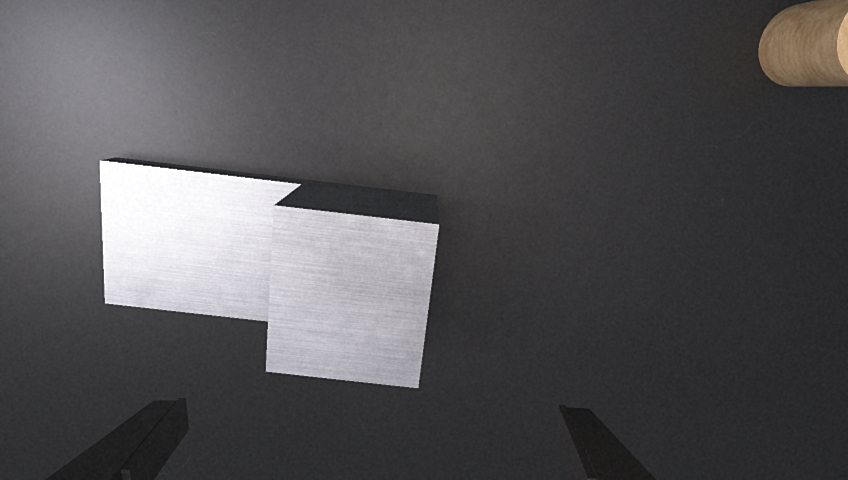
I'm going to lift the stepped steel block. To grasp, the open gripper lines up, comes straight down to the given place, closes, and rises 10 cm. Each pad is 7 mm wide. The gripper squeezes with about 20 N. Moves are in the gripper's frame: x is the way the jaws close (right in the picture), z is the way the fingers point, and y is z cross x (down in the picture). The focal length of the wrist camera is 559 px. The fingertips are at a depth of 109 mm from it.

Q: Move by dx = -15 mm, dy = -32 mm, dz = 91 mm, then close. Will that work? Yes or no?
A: No

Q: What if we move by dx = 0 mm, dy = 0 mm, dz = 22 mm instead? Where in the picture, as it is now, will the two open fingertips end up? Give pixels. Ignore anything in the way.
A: (227, 359) and (535, 365)

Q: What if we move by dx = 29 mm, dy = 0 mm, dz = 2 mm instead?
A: (338, 409) and (699, 416)

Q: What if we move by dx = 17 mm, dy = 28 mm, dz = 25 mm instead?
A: (305, 457) and (591, 462)
